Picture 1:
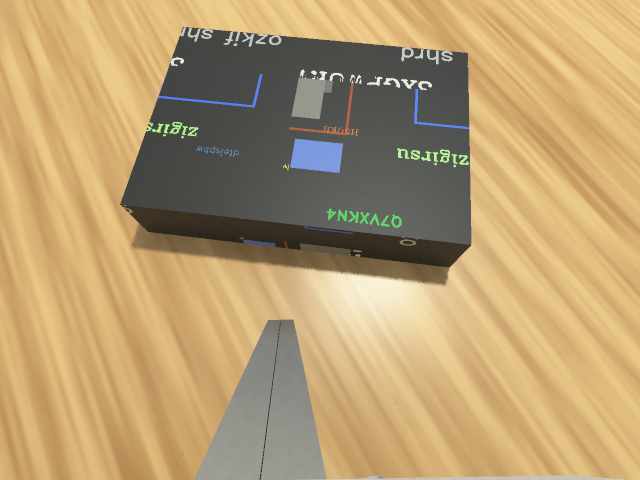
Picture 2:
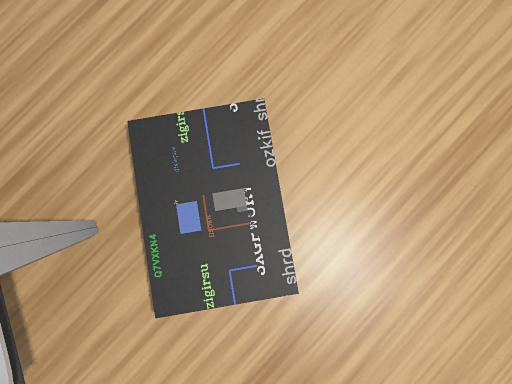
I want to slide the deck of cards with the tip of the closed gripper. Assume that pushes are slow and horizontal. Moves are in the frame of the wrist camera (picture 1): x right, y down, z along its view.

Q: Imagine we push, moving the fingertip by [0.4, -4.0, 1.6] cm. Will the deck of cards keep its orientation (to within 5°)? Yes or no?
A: Yes
